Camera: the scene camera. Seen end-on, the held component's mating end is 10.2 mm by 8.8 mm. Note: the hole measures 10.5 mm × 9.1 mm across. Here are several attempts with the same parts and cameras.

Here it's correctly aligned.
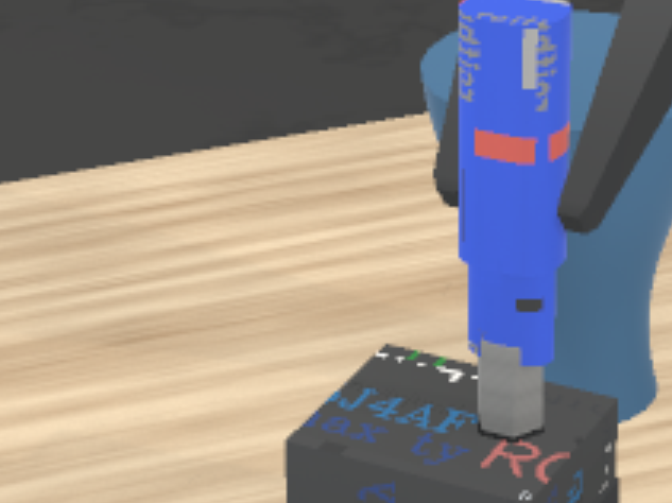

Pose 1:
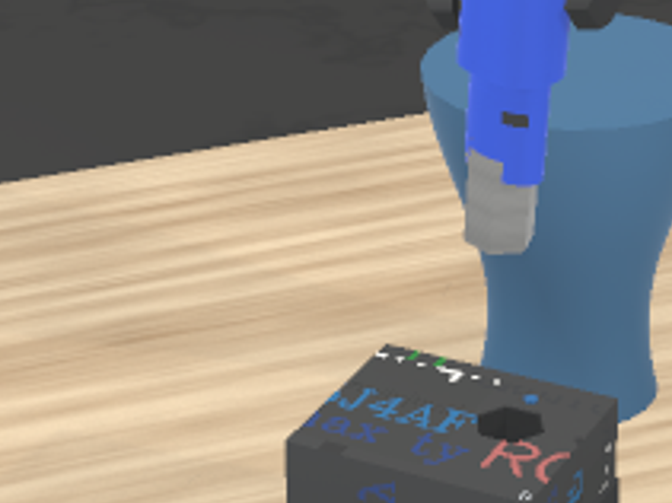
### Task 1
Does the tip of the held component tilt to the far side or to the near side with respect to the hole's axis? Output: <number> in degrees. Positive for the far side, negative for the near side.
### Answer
3
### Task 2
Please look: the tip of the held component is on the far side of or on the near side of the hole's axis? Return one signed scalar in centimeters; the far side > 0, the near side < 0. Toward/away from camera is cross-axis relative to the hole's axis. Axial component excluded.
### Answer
0.0

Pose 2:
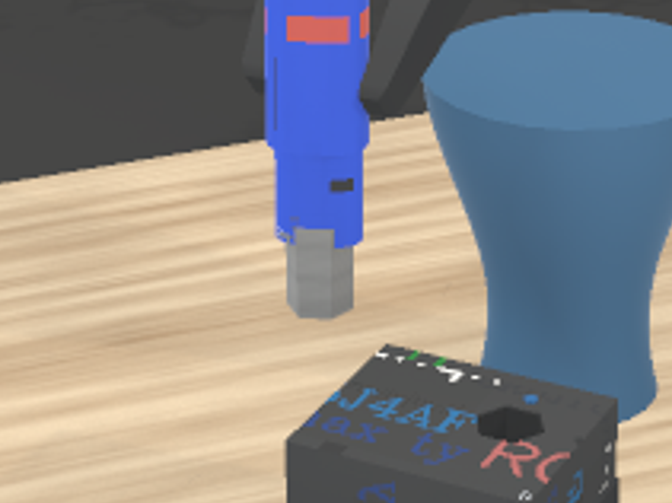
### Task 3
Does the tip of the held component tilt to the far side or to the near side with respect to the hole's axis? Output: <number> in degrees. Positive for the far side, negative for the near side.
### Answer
-3
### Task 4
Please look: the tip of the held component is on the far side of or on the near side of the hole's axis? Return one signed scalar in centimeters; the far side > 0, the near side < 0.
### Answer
1.8

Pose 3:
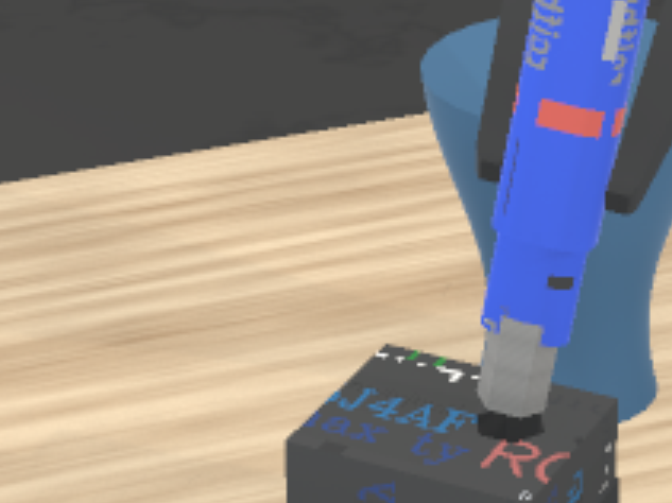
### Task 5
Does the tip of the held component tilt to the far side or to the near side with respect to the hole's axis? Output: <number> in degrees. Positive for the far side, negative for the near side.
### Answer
-5
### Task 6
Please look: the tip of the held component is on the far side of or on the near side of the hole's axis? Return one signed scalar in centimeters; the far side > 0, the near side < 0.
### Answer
0.0
